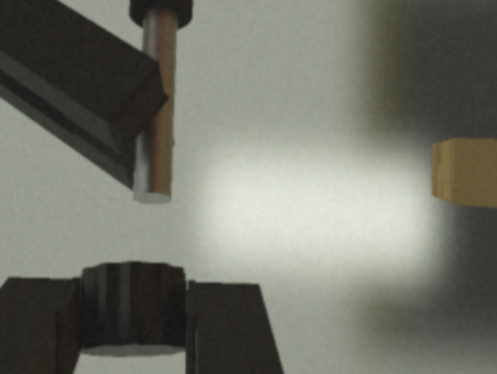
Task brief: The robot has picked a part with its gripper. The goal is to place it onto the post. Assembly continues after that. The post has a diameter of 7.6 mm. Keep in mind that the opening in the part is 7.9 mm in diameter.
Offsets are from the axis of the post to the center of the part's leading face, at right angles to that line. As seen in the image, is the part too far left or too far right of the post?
Too far left
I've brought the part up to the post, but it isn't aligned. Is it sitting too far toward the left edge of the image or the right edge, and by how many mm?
The left edge, 2.8 mm
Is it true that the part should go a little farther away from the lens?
No
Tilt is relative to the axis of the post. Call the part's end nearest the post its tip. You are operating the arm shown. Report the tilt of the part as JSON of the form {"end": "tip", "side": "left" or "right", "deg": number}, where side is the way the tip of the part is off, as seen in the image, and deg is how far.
{"end": "tip", "side": "left", "deg": 3}
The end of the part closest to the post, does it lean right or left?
It leans left.
